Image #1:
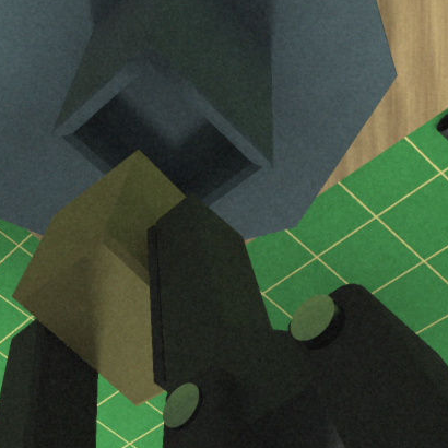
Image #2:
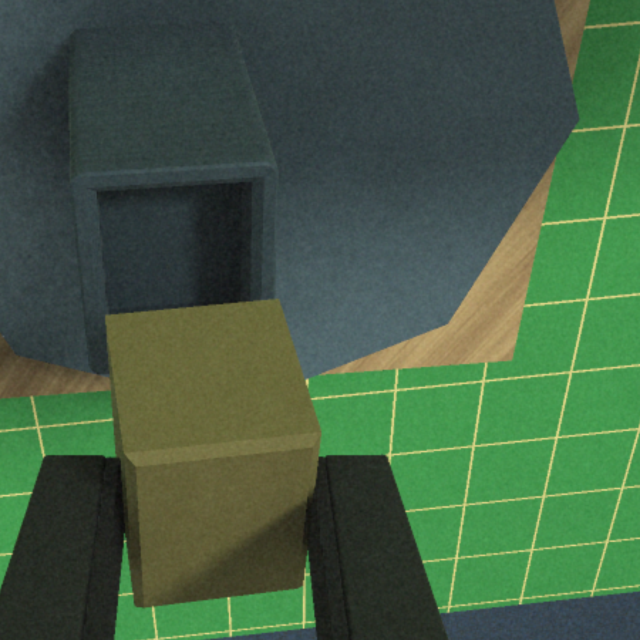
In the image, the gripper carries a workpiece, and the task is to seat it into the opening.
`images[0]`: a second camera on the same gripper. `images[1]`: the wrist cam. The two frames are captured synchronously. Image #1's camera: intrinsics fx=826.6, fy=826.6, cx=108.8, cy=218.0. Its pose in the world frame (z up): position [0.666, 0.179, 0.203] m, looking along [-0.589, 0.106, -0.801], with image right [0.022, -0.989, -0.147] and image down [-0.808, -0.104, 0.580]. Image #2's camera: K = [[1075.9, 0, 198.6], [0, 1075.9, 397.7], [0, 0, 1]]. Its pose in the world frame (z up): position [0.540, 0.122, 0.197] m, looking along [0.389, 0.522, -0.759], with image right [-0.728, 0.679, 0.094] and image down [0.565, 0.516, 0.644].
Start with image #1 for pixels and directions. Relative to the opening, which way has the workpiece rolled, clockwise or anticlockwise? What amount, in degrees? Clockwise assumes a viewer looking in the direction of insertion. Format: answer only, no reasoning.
clockwise, 1°
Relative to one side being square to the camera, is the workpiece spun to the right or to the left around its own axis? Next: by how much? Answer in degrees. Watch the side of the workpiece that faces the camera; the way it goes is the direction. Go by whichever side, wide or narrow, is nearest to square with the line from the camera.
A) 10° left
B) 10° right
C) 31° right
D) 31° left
C
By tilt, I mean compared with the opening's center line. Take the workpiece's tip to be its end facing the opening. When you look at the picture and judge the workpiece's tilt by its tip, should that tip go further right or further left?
The tip should go further left.
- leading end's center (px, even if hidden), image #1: [152, 234]
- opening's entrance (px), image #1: [161, 151]
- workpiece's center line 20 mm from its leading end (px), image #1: [123, 318]
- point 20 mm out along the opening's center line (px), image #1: [148, 216]
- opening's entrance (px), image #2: [178, 276]
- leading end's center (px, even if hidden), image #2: [191, 384]
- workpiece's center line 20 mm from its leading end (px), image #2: [219, 516]
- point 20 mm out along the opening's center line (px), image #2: [191, 369]
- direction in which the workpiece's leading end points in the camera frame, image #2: [-0.15, -0.69, 0.70]
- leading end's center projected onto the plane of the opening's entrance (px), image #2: [175, 270]
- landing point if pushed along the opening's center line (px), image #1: [166, 154]
